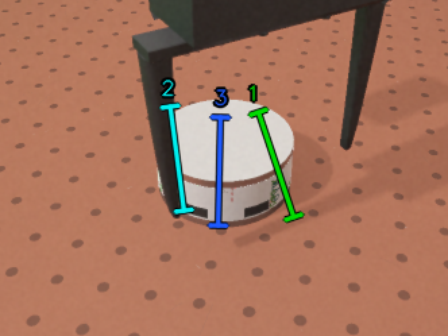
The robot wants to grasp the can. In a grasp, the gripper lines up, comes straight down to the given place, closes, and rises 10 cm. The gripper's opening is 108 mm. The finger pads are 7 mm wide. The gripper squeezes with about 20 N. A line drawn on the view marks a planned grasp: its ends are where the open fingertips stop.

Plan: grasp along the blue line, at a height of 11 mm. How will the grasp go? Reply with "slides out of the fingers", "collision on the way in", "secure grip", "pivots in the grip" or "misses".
secure grip
